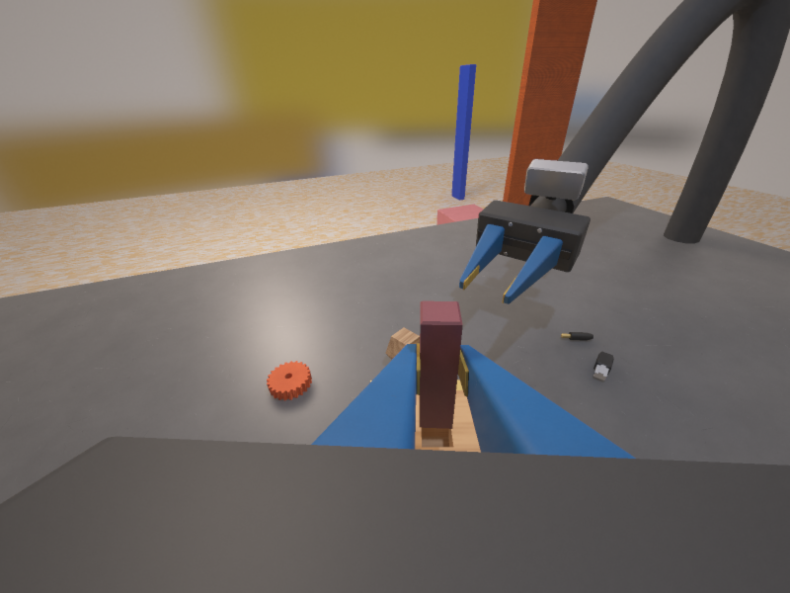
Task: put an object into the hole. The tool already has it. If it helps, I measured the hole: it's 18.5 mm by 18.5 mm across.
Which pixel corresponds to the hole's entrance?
(436, 432)
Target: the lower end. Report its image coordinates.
(435, 415)
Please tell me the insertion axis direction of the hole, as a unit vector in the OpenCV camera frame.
[0.03, 0.84, 0.55]
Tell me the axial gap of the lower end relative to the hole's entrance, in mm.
23.0
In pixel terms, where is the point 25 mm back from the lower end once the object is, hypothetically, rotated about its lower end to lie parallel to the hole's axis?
(436, 384)
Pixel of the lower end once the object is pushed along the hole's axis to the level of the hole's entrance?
(433, 439)
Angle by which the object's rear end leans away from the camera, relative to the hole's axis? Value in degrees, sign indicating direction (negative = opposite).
+1
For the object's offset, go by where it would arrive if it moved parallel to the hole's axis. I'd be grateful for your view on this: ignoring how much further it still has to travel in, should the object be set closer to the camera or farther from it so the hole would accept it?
farther
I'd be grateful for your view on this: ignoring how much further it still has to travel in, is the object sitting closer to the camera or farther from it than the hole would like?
closer
